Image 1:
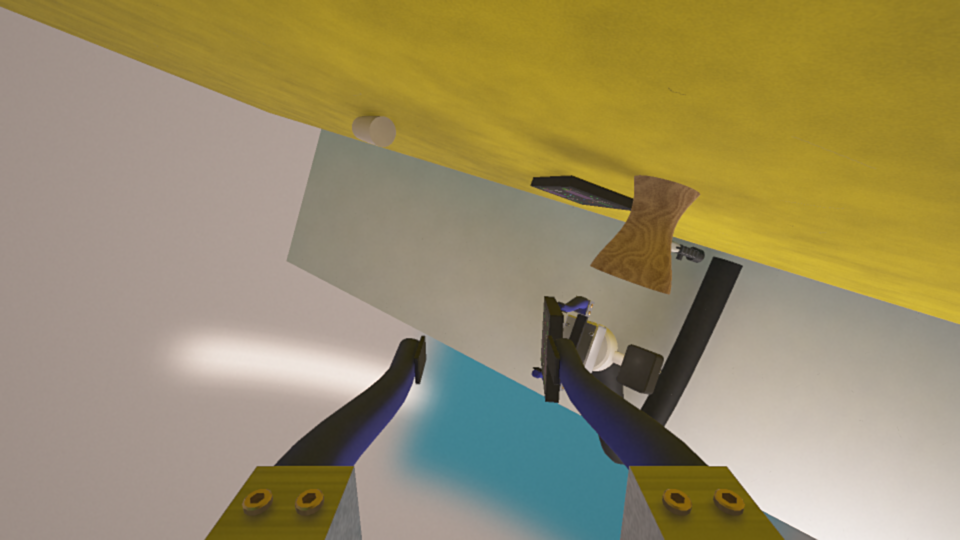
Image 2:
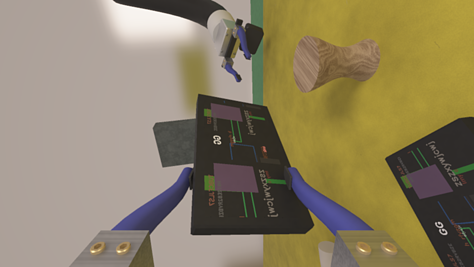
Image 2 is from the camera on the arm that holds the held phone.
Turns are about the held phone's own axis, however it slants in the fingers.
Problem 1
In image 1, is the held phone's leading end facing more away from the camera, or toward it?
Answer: Toward
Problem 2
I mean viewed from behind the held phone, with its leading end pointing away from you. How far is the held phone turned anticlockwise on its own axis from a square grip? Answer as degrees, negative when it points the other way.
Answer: -17
